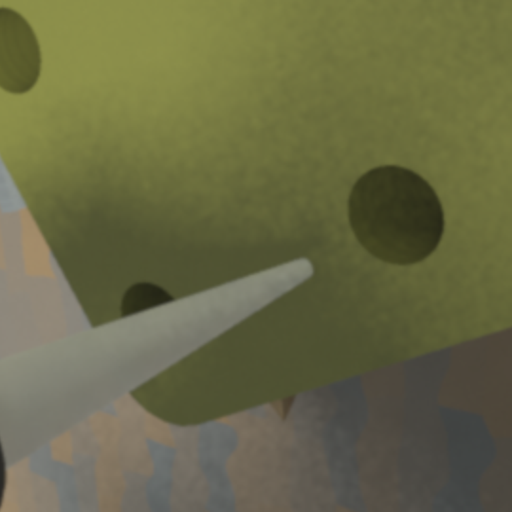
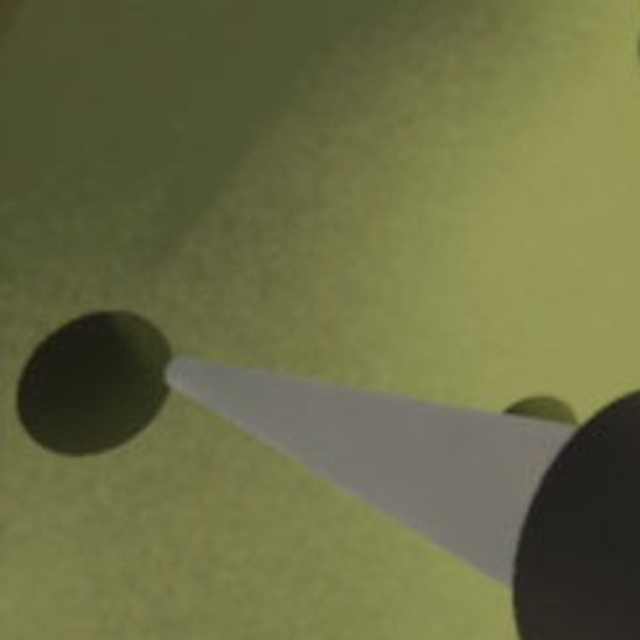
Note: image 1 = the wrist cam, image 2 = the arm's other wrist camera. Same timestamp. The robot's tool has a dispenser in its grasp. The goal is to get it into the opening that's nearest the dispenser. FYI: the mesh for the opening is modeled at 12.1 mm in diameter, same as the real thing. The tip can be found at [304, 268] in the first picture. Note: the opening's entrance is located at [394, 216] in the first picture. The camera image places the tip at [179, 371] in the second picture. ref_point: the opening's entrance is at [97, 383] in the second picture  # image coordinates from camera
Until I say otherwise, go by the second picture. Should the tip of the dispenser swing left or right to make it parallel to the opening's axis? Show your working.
Tip at [179, 371]
30 mm back along its center line: [429, 464]
If it were straight, that would be at [369, 526]
The difference has a component of 71.2 px right
At about 15.45 px/mm, that's 71.2 / 15.45 = 4.6 mm
Its tail end leans asin(4.6 / 30) = 9° that way, so its tip points left
=> right
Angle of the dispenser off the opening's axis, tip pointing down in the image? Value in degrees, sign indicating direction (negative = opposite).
5
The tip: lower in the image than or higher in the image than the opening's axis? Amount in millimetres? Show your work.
Tip at [179, 371], opening at [97, 383]
Gap along the axis ≈ 11.5 mm
Pushed straight in, it lands at [122, 324]
Its miss has a component of 50.3 px up in the image
Scale that way ≈ 11.62 px/mm
Offset = 50.3 / 11.62 = 4.3 mm
=> higher, 4.3 mm
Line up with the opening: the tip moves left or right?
left
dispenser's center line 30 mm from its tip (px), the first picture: [100, 365]
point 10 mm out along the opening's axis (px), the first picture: [345, 249]
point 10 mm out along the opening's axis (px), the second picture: [146, 427]
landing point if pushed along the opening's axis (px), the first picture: [360, 230]
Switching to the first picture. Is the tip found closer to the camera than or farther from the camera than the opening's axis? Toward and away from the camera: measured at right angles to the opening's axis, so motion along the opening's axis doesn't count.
farther
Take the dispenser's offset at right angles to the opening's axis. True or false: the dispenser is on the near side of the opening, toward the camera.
False
